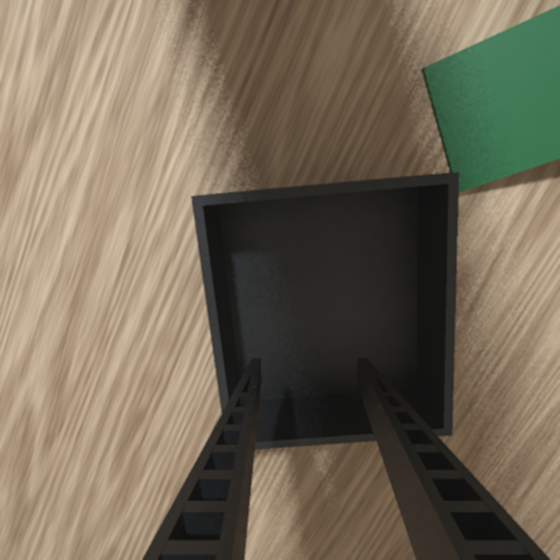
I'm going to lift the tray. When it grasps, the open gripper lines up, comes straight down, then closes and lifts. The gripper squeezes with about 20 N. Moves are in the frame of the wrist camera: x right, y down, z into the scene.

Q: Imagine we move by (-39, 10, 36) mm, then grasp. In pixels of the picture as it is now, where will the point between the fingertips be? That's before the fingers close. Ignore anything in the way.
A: (223, 372)

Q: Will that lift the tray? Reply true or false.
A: true
